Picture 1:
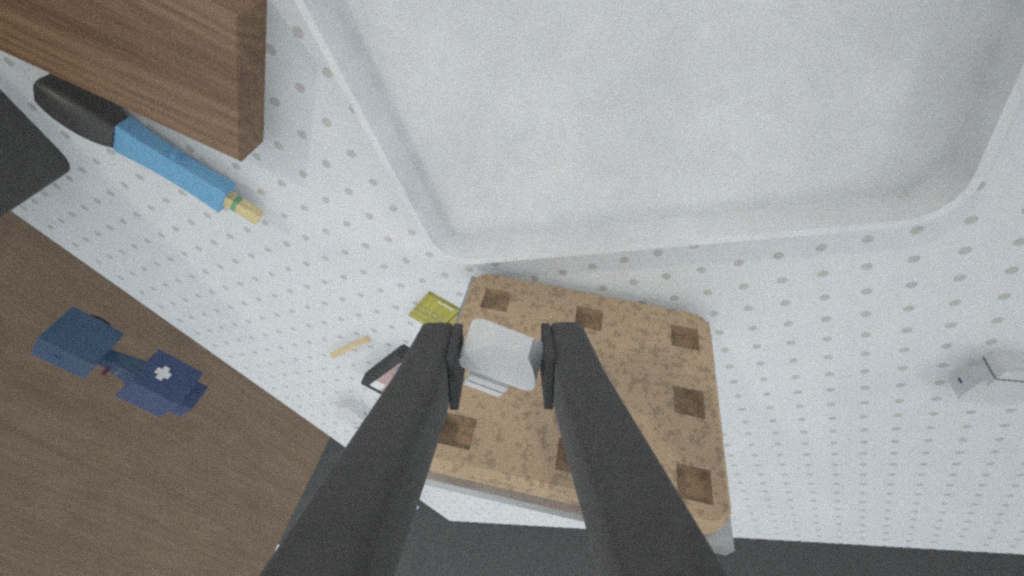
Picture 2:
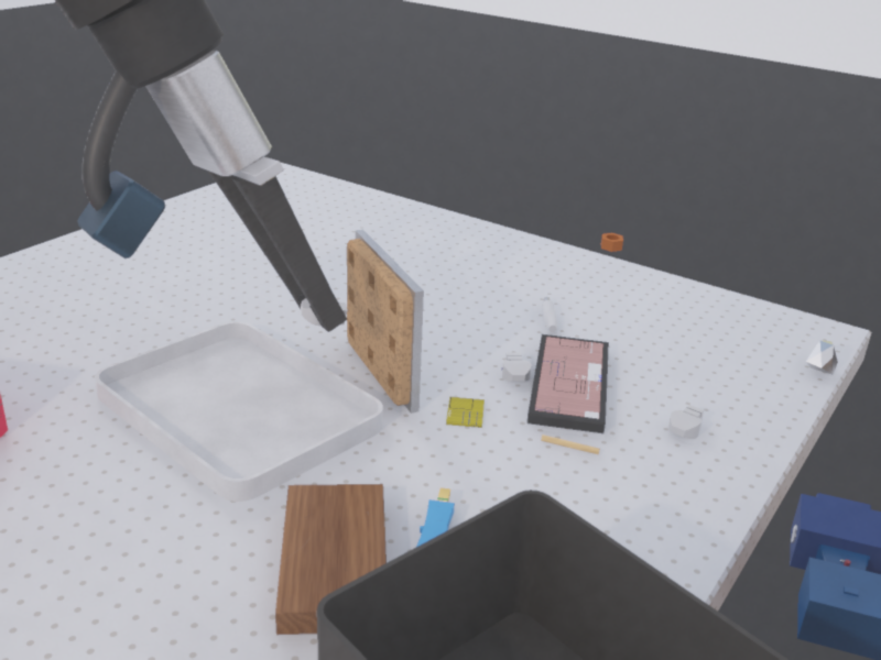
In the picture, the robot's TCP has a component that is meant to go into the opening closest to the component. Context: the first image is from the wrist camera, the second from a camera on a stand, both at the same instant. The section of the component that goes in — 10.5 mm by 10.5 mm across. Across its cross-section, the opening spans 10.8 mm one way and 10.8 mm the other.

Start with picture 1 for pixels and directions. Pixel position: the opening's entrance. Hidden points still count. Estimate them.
(457, 430)
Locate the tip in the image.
(486, 374)
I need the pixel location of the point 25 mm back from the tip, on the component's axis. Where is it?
(509, 345)
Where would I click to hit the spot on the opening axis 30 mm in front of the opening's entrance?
(455, 383)
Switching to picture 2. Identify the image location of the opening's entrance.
(393, 304)
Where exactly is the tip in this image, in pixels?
(345, 314)
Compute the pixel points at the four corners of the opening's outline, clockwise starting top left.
(390, 293), (396, 300), (396, 315), (389, 308)
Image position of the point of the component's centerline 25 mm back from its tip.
(305, 308)
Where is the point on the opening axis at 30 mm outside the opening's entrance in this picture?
(348, 312)
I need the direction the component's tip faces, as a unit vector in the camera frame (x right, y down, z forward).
[0.95, 0.13, 0.27]
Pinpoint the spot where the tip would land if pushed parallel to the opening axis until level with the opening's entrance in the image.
(388, 306)
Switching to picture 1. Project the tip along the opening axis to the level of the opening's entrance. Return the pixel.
(484, 421)
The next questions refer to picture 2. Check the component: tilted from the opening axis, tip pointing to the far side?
No
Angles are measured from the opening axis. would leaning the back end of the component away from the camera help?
no
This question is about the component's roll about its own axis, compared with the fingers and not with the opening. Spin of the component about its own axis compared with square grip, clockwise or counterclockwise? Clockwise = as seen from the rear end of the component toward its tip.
Clockwise
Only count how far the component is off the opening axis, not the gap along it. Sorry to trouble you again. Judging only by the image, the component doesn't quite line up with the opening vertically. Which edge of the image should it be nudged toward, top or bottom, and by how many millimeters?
Top, 0.9 mm
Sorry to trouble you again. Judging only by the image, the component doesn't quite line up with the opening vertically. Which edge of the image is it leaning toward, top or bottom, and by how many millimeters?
Bottom, 0.9 mm
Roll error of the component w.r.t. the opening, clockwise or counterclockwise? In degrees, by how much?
Clockwise, 3°
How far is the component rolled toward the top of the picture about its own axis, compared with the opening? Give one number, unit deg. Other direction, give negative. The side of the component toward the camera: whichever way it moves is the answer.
-3
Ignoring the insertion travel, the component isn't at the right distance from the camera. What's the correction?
Bring it closer to the camera.
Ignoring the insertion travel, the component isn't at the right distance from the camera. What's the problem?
It's too far from the camera.
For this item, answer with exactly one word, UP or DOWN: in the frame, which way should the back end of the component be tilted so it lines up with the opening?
DOWN
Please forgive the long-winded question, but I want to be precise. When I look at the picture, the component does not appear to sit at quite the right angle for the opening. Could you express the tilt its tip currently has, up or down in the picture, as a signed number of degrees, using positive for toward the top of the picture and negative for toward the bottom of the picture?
-17°
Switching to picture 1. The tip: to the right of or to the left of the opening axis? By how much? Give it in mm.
Right, 8.7 mm
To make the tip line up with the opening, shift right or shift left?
Left
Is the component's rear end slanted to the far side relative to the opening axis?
No
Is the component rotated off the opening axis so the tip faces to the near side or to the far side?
Far side
